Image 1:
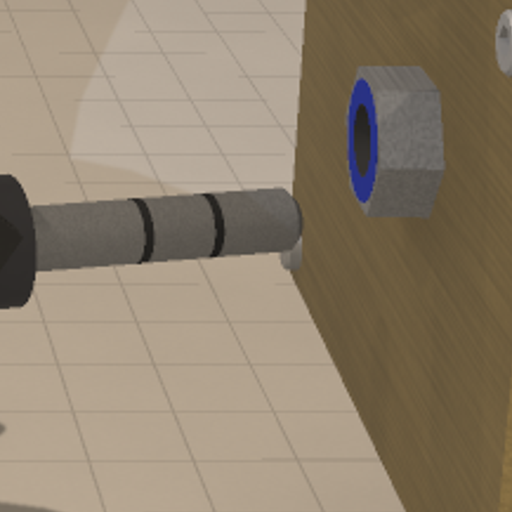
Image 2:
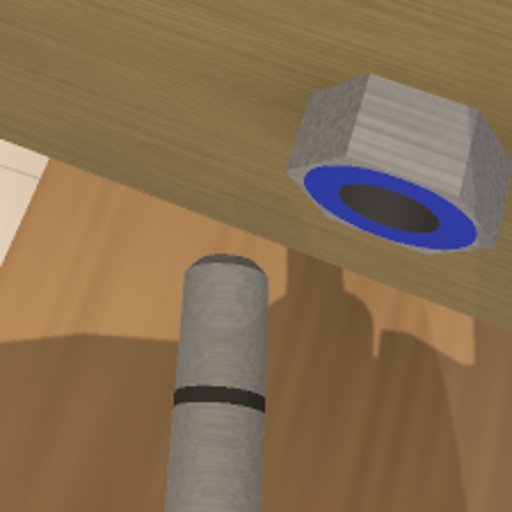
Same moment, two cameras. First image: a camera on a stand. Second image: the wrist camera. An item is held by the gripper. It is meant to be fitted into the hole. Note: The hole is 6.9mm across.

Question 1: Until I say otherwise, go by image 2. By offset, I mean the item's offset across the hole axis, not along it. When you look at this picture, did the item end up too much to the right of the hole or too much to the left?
left

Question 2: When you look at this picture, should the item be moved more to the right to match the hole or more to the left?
right

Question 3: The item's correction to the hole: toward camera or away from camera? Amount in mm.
Toward camera, 12 mm.

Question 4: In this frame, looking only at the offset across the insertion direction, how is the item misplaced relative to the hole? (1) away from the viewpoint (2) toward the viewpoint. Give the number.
1

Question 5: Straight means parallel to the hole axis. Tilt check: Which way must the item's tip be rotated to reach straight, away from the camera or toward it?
The tip must be rotated 2° toward the camera.

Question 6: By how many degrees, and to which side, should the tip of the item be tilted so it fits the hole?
16° to the right
